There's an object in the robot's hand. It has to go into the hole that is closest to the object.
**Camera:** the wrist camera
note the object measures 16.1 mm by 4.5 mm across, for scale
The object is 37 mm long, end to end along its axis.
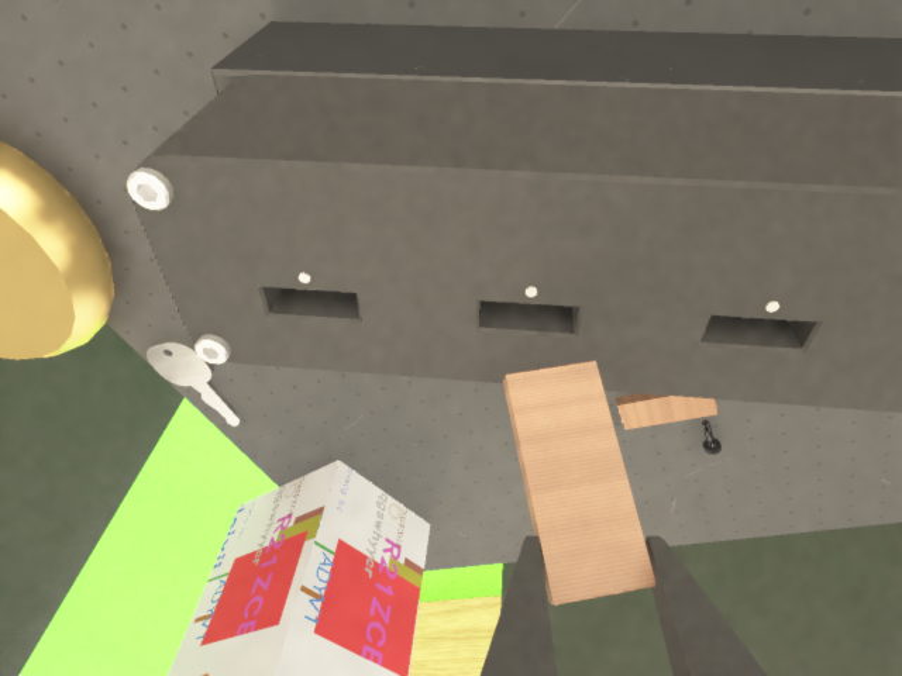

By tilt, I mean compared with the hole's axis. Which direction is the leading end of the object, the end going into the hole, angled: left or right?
left
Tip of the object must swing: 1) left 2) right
2
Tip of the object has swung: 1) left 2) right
1
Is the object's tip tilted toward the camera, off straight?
Yes.
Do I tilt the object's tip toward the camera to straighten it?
No.
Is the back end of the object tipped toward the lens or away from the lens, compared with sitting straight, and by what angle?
Away from the lens, 29°
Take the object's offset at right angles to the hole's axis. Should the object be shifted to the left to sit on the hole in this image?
Yes
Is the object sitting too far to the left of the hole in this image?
No
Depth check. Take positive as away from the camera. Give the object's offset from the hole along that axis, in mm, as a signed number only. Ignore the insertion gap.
+3.9
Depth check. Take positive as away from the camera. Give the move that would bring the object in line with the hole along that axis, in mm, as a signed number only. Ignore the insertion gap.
-3.9
